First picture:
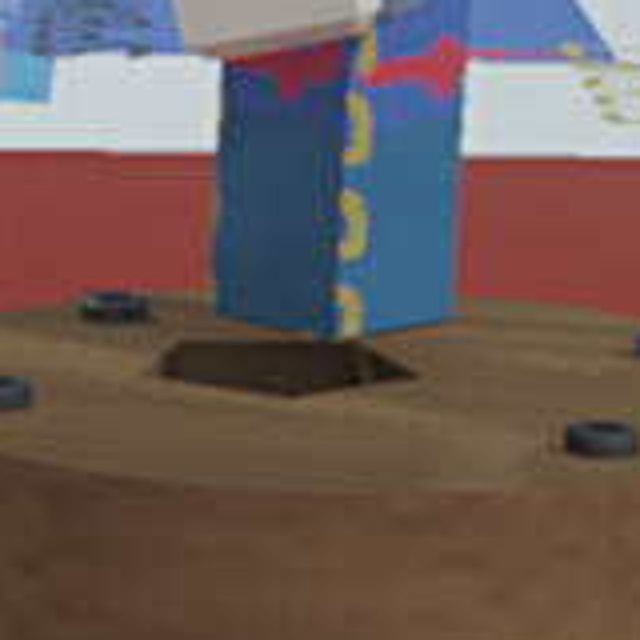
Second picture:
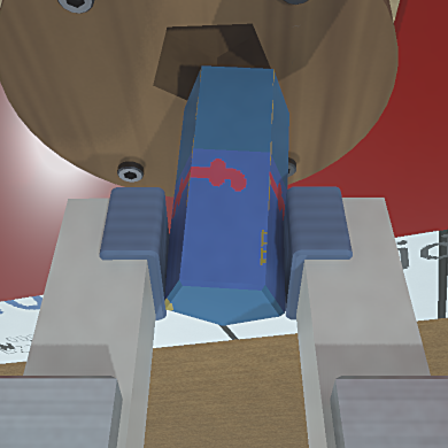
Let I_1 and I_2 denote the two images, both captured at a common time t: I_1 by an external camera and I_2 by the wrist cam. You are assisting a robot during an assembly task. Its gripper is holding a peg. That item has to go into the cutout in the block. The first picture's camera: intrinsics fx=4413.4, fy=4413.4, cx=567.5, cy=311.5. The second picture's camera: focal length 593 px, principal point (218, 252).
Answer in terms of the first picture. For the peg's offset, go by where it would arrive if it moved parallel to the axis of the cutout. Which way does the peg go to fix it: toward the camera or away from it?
Toward the camera, 3.5 mm.
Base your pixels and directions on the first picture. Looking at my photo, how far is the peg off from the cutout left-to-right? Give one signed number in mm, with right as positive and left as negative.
+4.1 mm
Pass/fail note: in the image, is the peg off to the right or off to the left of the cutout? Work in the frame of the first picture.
Off to the right
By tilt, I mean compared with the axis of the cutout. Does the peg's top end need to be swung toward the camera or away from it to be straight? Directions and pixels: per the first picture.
The top end needs to be swung away from the camera.
